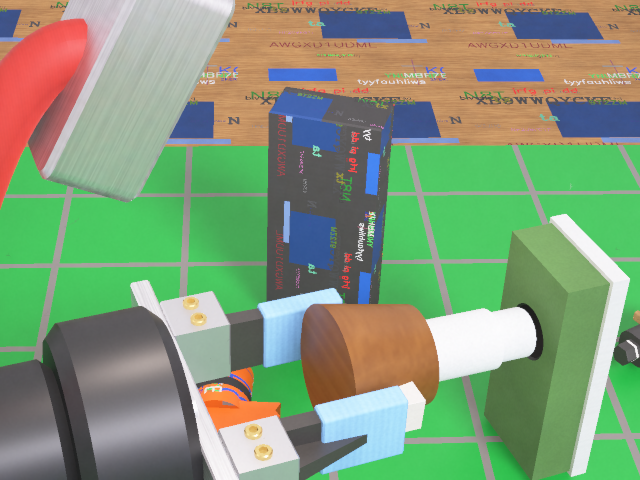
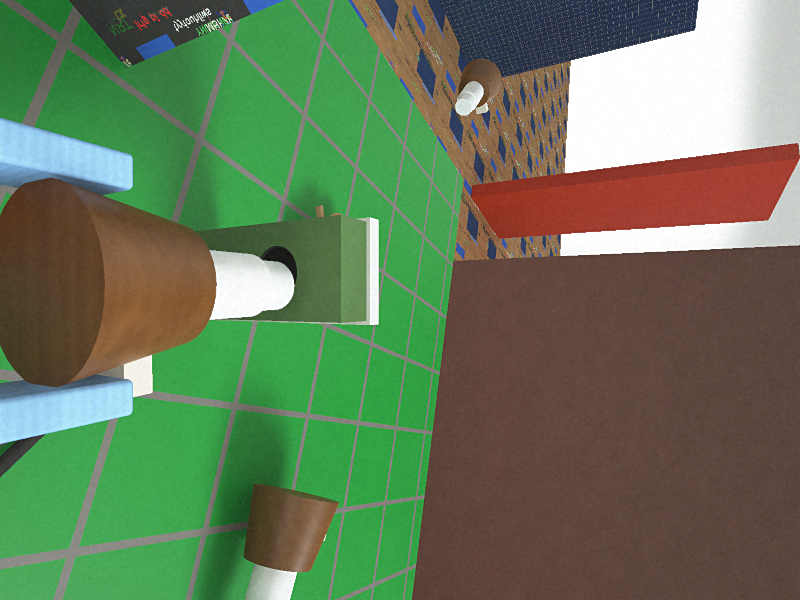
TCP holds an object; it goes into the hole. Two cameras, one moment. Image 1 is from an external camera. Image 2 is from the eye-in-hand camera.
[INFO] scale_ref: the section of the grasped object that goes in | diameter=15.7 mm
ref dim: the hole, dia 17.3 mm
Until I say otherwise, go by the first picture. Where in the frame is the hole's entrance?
[528, 331]

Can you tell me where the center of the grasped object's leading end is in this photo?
[523, 331]

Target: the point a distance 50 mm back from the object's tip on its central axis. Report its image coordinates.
[378, 362]

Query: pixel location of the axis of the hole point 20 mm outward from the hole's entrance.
[471, 345]

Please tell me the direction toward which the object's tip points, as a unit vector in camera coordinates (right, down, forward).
[0.92, -0.15, 0.37]

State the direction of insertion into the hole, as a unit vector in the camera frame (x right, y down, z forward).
[0.93, -0.18, 0.32]

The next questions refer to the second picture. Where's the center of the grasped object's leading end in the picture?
[276, 285]

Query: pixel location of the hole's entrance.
[276, 273]

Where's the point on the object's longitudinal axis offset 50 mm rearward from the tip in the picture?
[124, 284]

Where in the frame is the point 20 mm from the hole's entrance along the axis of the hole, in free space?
[228, 269]

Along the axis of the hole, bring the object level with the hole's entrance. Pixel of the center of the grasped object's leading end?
[287, 286]

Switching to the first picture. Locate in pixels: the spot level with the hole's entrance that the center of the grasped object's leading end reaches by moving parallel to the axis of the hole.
[537, 328]

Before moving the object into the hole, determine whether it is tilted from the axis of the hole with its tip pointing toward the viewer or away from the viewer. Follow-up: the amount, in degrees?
away, 3.0°

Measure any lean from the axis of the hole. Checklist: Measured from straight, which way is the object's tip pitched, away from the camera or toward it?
The tip is pitched 3.0° away from the camera.

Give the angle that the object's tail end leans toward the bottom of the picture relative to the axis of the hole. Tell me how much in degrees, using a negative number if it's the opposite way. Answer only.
-1.2

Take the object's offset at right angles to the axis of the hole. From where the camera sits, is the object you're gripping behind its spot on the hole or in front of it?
In front

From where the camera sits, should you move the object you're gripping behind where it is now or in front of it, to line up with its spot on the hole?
Behind

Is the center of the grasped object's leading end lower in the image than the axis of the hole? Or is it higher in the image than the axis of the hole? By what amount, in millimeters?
higher, 0.4 mm

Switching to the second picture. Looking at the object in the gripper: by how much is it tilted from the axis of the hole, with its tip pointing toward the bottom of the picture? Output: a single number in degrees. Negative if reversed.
-1.1
